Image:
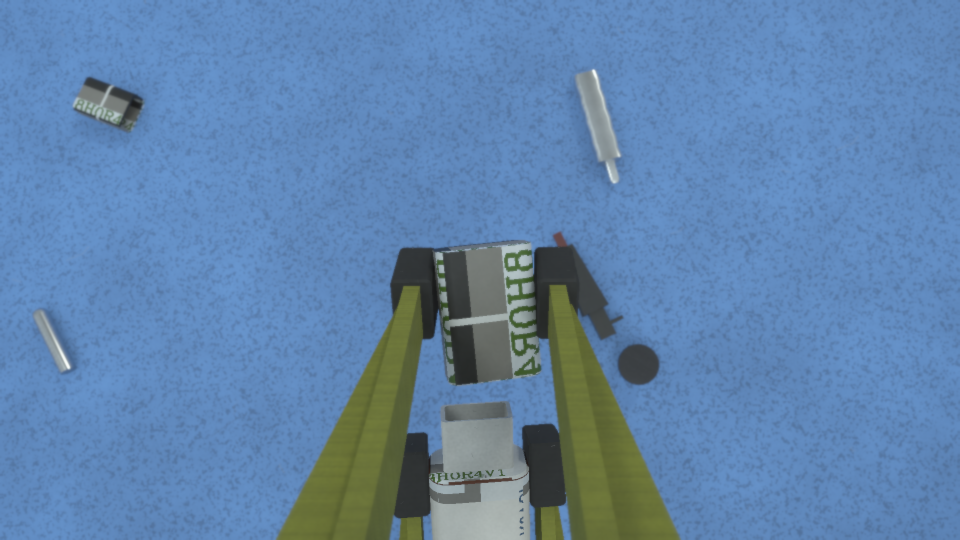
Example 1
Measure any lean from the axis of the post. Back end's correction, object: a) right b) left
a
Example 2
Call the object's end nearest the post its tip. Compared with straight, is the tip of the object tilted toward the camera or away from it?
The tip is tilted 9° toward the camera.
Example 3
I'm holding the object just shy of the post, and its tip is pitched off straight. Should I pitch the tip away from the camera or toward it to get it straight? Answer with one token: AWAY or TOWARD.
AWAY
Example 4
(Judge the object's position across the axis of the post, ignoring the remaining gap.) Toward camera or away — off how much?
6.7 mm toward the camera.
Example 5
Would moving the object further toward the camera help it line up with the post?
No
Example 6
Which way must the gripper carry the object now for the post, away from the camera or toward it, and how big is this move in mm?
Away from the camera, 6.7 mm.
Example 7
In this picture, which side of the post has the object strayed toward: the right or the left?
It has strayed toward the right.
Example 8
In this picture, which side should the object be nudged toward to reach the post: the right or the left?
It should be nudged toward the left.
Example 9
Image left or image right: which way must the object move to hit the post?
Image left
